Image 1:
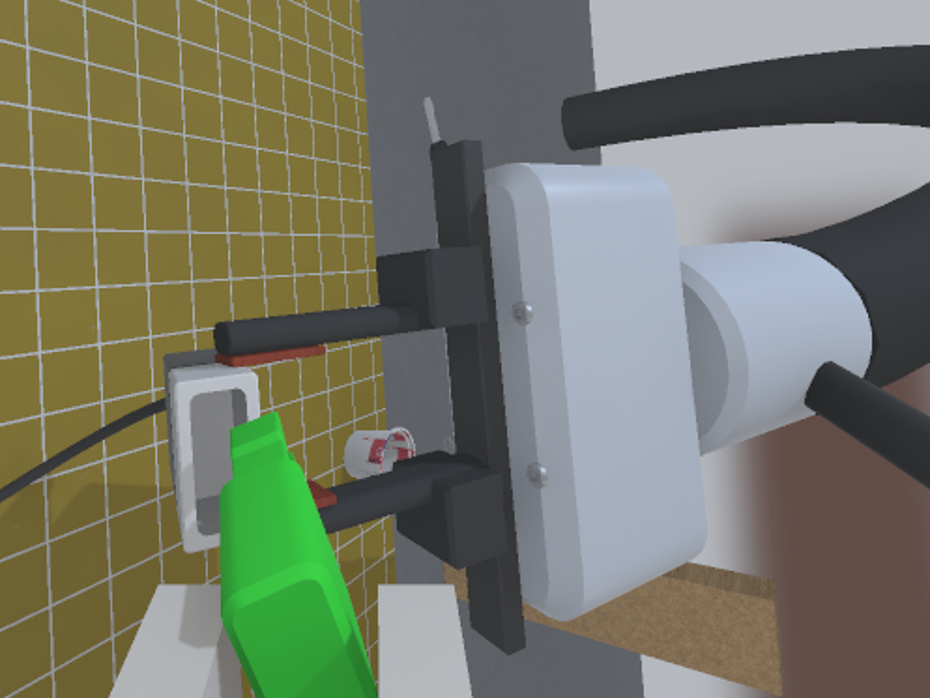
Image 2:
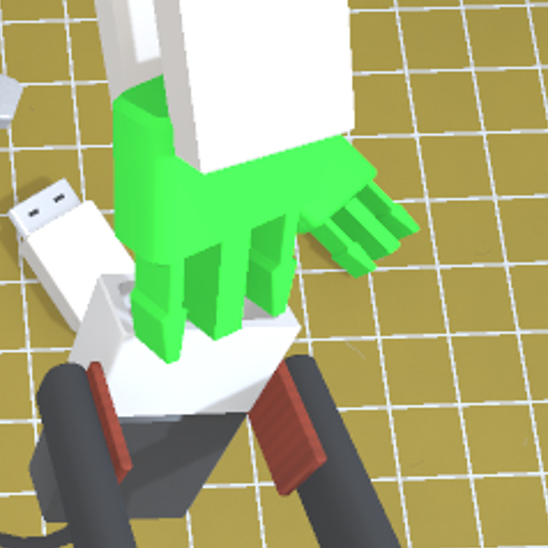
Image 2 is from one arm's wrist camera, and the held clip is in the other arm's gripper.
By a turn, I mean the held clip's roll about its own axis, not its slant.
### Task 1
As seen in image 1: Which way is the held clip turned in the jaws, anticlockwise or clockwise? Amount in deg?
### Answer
17° anticlockwise

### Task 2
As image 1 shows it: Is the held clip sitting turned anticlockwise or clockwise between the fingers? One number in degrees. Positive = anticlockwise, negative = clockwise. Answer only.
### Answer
17

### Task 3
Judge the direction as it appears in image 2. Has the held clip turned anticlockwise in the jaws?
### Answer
Yes
